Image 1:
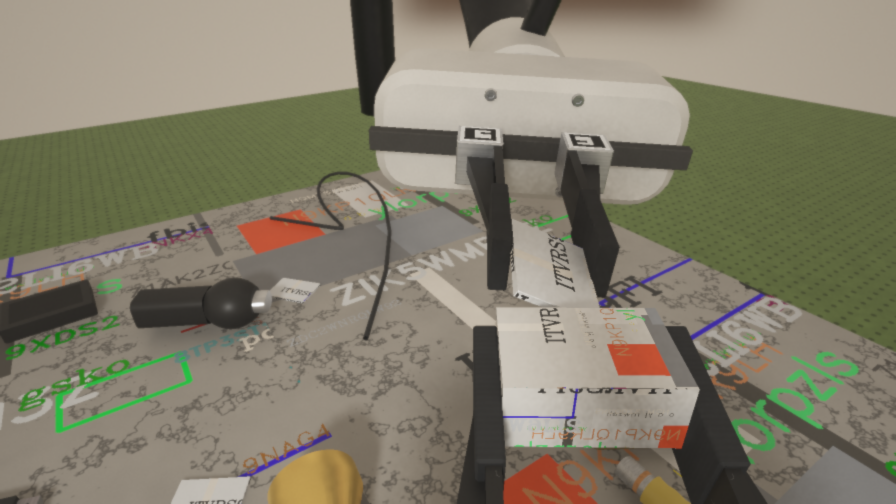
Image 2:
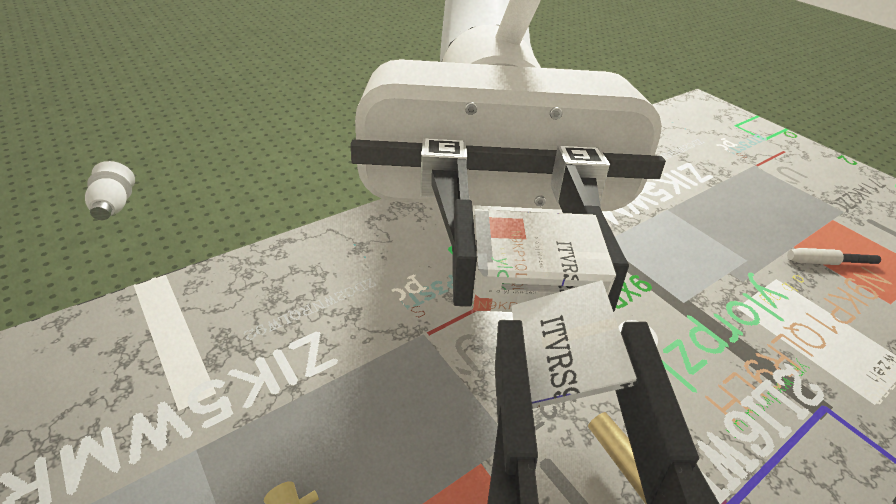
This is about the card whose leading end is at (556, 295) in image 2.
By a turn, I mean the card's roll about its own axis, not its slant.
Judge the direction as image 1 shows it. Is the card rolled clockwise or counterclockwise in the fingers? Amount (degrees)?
Clockwise, 21.7°
